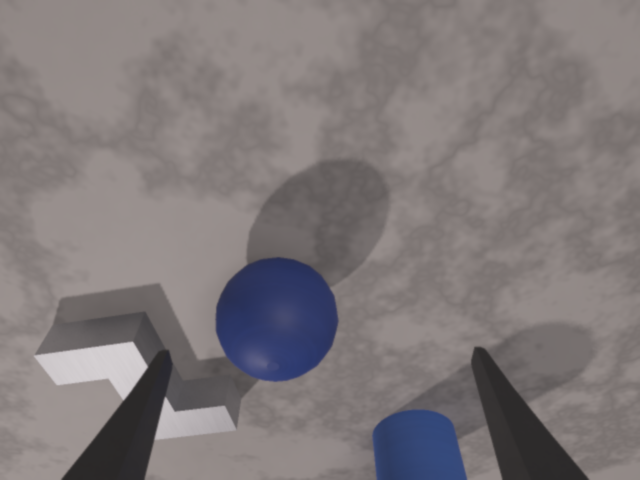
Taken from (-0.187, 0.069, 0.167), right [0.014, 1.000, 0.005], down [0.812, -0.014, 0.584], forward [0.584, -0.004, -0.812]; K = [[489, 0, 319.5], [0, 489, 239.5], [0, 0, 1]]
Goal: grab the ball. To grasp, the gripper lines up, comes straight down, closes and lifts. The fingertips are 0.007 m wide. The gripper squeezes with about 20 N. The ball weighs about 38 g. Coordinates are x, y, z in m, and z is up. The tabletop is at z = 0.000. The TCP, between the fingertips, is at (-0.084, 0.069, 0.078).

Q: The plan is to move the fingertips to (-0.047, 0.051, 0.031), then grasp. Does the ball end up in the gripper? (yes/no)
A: yes

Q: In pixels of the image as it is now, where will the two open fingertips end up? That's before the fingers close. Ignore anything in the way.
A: (172, 328) and (380, 326)

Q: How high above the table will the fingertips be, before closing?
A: 0.031 m

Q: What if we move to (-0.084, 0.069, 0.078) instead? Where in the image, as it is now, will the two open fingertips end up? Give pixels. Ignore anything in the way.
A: (171, 356) and (472, 353)

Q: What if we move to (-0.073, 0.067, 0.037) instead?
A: (199, 288) and (431, 286)

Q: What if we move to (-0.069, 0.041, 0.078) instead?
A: (84, 392) and (366, 389)
